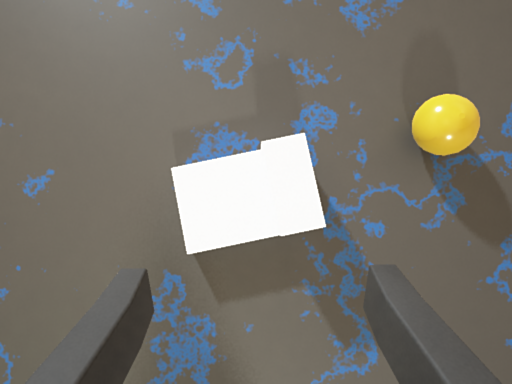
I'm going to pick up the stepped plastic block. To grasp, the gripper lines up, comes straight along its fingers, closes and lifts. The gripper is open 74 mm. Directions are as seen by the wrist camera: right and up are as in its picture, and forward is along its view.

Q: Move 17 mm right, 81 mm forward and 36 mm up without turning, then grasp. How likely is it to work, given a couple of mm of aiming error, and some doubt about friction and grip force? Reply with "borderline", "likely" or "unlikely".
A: borderline

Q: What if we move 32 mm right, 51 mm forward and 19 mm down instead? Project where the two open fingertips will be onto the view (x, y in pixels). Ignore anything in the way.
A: (246, 300) and (397, 298)
